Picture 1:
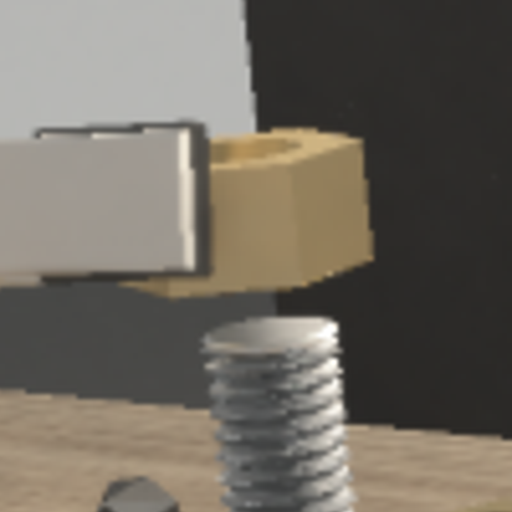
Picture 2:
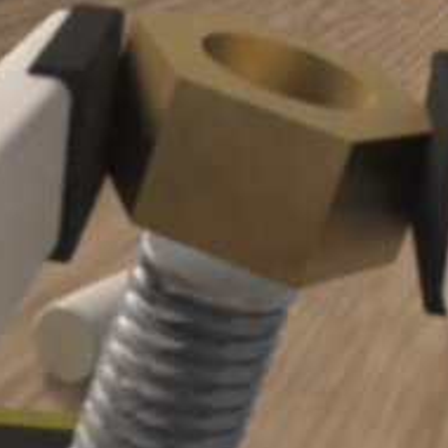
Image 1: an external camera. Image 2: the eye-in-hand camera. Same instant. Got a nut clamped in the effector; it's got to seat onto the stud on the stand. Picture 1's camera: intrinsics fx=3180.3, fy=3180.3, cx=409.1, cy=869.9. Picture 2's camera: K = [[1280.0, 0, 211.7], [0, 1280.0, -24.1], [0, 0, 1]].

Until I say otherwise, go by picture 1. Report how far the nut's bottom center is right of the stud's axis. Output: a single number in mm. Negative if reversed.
-3
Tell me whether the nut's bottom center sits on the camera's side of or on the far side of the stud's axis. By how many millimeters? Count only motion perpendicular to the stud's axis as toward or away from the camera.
far side, 2 mm
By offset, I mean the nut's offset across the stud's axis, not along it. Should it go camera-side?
Yes.
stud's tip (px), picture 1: (269, 330)
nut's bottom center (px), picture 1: (243, 271)
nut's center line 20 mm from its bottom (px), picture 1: (230, 153)
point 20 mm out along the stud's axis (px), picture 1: (256, 213)
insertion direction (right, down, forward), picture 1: [0.09, 0.93, 0.36]
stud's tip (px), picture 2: (220, 257)
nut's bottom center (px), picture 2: (241, 204)
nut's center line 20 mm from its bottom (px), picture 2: (287, 72)
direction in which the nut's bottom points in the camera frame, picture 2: [-0.31, 0.92, 0.23]
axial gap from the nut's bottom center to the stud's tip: 10 mm
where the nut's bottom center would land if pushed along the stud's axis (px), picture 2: (218, 268)
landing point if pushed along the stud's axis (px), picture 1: (250, 330)
